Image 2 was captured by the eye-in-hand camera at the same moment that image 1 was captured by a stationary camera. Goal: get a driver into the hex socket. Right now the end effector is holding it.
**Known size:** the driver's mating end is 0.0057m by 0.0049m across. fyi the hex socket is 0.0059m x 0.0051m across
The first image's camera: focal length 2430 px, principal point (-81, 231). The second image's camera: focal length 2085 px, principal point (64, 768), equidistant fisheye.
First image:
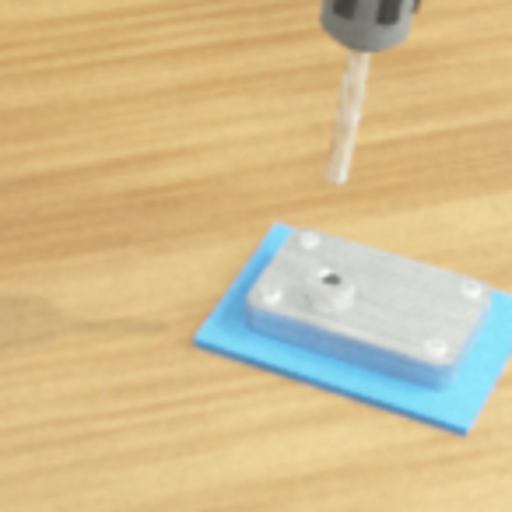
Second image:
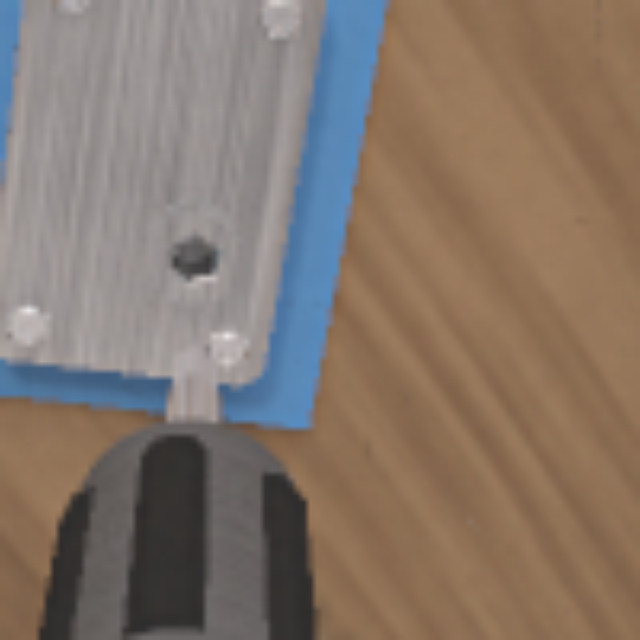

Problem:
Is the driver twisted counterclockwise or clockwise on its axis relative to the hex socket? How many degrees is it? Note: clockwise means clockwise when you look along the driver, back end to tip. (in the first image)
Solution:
Can't tell exactly from this view: probably between 20.0° clockwise and 16.0° counterclockwise. I'd look again from closer, or from another side.
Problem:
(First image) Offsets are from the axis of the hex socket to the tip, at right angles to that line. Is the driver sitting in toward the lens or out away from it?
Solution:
out
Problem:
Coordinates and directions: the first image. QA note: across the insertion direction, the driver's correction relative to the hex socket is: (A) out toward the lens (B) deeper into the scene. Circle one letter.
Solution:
A
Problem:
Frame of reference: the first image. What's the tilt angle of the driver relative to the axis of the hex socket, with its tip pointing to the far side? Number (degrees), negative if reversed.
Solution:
-3.5
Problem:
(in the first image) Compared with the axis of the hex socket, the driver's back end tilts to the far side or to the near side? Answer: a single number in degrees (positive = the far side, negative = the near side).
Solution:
3.5
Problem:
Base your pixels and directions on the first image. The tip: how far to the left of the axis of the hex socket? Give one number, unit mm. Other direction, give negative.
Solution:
1.8
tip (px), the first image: (334, 178)
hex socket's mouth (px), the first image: (331, 277)
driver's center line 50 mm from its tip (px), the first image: (367, 7)
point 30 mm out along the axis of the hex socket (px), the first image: (341, 185)
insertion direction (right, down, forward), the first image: [0.02, 0.79, 0.62]
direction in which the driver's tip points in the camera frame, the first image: [-0.06, 0.81, 0.58]
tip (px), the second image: (195, 368)
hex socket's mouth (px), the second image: (194, 260)
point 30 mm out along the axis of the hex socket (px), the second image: (209, 349)
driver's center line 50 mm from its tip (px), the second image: (187, 548)
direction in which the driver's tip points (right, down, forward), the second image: [0.07, -0.51, 0.86]
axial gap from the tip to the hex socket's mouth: 30.5 mm
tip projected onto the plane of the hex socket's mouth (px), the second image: (181, 276)
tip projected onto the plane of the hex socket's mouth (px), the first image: (324, 272)
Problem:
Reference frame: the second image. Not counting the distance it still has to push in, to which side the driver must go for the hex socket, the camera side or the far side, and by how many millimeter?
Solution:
To the camera side, 1.9 mm.
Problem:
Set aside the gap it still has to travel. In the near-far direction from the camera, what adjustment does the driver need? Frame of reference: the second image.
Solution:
Move it nearer the camera.
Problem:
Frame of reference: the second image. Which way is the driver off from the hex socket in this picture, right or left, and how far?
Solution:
Left, 2.0 mm
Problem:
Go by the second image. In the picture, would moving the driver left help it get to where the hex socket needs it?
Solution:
No
